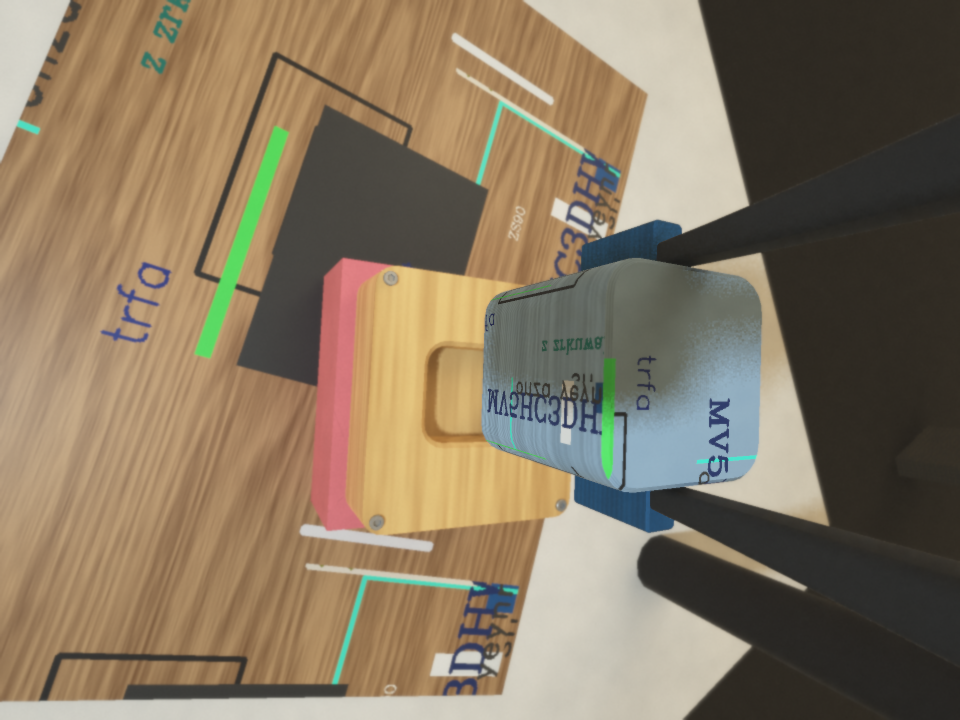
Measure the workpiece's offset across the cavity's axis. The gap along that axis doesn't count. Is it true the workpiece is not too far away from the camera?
Yes

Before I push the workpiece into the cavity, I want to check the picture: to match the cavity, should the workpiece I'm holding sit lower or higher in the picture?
lower
